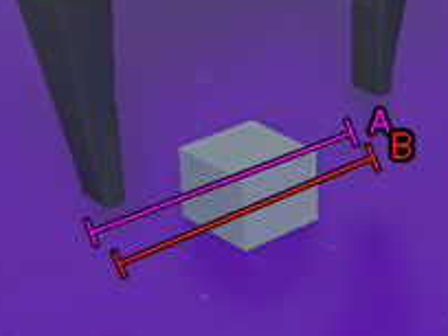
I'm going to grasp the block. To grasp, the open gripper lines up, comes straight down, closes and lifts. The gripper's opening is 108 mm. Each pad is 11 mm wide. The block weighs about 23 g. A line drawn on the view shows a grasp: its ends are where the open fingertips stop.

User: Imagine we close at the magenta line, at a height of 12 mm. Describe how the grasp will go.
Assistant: It's held firmly, and lifts cleanly.
